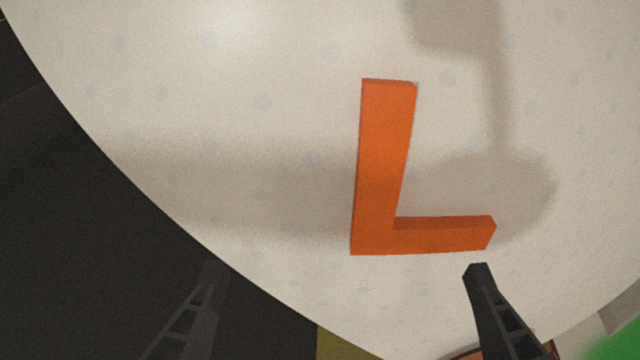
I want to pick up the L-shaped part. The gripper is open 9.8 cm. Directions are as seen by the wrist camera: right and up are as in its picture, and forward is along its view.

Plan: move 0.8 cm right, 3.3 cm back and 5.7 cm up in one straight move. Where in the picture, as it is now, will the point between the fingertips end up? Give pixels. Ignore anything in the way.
[395, 105]

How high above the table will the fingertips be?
5.1 cm

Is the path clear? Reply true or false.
true
